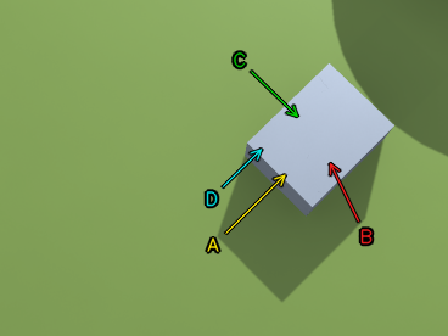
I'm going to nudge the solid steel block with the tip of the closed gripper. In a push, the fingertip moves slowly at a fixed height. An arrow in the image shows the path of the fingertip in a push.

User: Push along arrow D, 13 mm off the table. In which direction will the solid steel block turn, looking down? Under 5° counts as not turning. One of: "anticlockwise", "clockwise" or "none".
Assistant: clockwise
